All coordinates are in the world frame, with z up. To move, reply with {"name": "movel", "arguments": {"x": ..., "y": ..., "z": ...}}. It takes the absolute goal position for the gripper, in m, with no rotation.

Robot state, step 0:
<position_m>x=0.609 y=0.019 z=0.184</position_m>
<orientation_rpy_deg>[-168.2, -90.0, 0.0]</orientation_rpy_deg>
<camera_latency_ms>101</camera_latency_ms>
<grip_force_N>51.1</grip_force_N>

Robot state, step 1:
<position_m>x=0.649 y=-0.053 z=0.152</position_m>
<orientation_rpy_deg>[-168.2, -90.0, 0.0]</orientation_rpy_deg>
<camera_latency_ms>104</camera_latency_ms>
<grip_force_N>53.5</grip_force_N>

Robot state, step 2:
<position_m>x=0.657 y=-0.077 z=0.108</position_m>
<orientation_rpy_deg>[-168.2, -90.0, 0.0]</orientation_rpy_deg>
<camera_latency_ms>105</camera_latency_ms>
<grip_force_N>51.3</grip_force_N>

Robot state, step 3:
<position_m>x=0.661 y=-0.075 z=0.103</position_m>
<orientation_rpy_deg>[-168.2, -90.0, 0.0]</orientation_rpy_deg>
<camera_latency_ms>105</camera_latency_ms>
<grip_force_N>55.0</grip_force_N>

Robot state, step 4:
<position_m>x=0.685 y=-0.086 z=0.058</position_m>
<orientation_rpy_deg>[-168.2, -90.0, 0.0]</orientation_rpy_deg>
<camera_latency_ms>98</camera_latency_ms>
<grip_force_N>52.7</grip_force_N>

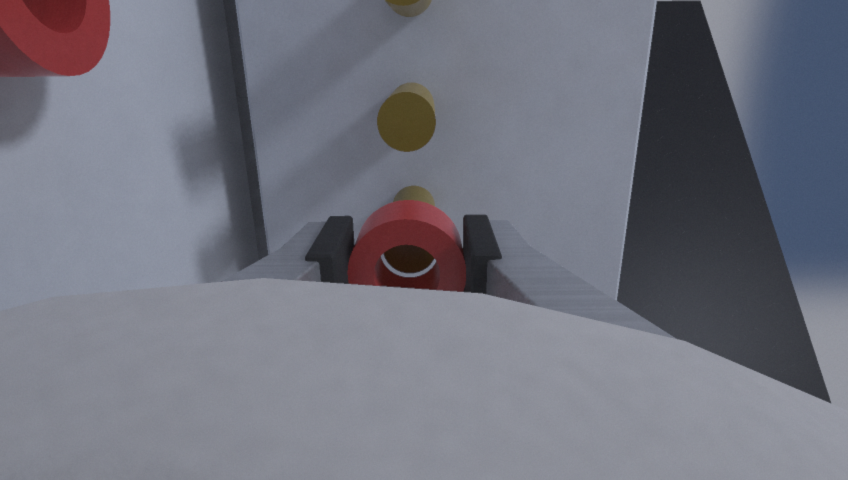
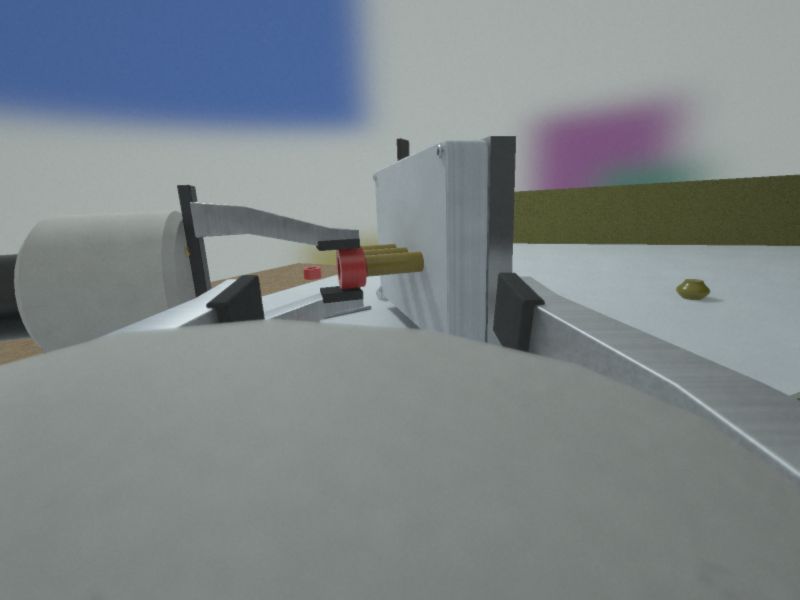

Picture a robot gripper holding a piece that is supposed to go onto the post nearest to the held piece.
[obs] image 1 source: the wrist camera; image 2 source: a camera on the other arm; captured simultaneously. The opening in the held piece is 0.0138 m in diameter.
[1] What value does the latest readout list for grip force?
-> 52.7 N
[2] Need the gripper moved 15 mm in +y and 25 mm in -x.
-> {"name": "movel", "arguments": {"x": 0.660, "y": -0.071, "z": 0.058}}
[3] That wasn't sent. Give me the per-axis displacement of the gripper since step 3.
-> x=0.024 y=-0.011 z=-0.045
